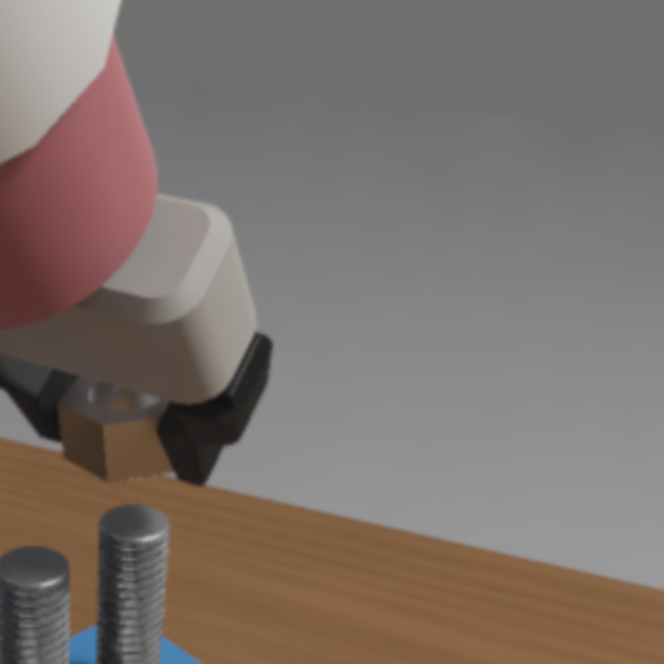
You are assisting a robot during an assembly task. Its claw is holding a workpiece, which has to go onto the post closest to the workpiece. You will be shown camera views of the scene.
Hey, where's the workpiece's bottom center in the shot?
(130, 449)
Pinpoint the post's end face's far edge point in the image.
(135, 504)
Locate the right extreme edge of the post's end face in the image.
(166, 522)
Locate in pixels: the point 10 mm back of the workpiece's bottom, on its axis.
(128, 416)
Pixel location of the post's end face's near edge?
(133, 538)
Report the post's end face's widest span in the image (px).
65
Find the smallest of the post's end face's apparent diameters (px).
34
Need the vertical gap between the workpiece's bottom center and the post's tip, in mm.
20
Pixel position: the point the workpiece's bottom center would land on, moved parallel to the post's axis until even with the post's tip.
(127, 511)
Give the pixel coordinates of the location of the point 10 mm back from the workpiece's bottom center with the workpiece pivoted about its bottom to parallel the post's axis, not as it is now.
(131, 415)
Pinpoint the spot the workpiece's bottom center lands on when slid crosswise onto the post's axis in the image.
(137, 457)
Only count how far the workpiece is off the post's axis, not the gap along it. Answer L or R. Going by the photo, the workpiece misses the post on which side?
L
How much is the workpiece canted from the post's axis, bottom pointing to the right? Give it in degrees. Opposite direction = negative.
6
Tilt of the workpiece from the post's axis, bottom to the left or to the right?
right
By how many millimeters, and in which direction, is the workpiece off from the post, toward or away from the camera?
5 mm away from the camera
